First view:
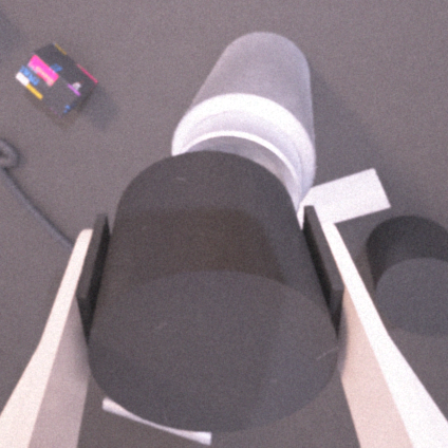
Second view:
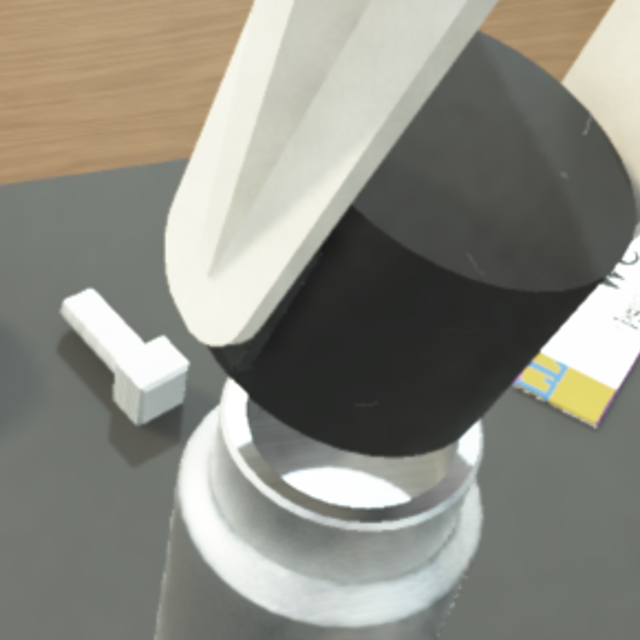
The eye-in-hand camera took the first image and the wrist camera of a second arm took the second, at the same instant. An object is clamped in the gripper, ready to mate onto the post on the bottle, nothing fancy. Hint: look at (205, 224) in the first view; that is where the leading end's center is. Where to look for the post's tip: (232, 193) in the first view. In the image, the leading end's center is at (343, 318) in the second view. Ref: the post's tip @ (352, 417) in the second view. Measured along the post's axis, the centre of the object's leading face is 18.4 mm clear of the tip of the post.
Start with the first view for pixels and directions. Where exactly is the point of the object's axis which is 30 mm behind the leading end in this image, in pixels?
(211, 354)

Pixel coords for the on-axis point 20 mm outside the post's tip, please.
(220, 241)

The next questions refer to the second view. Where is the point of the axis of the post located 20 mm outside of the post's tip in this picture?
(382, 317)

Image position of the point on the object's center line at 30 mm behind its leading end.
(461, 147)

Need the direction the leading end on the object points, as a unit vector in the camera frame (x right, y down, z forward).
[-0.32, 0.55, 0.77]

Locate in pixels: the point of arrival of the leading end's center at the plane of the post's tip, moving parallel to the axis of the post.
(319, 410)

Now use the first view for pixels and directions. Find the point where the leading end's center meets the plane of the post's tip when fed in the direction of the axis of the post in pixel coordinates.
(218, 183)

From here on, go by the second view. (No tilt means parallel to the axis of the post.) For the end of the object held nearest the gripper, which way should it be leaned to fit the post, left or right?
left

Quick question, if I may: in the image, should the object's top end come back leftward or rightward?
It should come back 15° leftward.

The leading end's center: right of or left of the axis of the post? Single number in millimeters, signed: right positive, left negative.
-5
